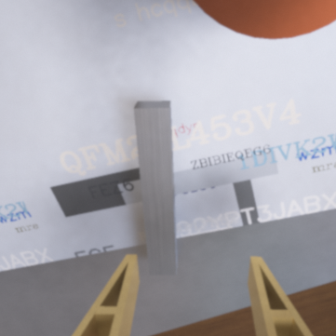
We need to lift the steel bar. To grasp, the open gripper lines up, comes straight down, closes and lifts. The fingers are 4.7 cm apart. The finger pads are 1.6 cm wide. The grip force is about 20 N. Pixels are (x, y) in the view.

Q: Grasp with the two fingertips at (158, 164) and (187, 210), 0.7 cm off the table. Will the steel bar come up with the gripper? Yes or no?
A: No
